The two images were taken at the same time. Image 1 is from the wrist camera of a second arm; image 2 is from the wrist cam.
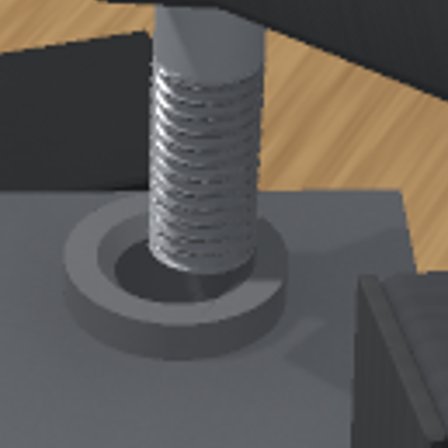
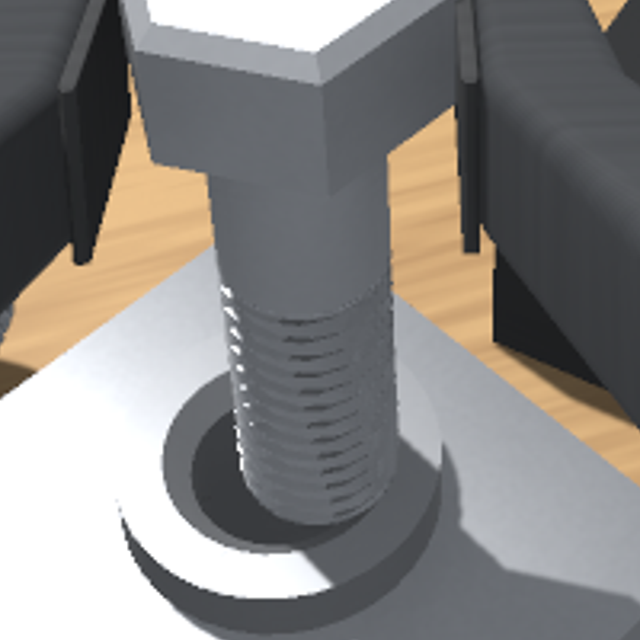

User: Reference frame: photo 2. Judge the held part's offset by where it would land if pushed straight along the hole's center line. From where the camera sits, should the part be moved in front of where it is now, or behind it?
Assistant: behind

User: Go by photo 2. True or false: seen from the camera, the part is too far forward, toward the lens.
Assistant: True

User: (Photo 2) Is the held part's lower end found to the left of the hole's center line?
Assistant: no

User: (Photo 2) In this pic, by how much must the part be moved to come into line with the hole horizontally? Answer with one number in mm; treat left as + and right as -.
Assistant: +3 mm

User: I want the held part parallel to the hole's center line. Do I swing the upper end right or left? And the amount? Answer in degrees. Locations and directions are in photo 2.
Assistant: 0 deg

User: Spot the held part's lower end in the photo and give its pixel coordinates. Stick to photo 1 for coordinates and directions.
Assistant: x=201, y=245

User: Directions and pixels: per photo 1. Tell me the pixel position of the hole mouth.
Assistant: x=176, y=255

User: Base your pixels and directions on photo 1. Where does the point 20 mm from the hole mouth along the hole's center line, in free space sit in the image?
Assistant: x=181, y=101

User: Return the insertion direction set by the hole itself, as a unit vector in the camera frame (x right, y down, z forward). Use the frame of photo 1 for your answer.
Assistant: [0.00, 0.79, 0.61]

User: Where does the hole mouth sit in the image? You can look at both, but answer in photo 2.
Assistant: x=278, y=452

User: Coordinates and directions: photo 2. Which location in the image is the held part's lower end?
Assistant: x=320, y=460

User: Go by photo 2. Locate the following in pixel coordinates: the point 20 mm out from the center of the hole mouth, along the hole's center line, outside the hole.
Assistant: x=261, y=284

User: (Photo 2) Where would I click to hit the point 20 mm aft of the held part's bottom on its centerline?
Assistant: x=307, y=292

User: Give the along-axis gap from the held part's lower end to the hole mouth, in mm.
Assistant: 0

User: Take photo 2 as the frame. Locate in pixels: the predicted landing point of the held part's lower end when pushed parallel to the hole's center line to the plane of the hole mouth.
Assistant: x=320, y=461

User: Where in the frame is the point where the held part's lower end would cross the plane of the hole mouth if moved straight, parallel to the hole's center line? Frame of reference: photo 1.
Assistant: x=201, y=246

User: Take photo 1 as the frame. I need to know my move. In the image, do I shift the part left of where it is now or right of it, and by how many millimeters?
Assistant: Left of it, 3 mm

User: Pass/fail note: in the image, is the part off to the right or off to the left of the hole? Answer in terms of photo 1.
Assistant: Off to the right
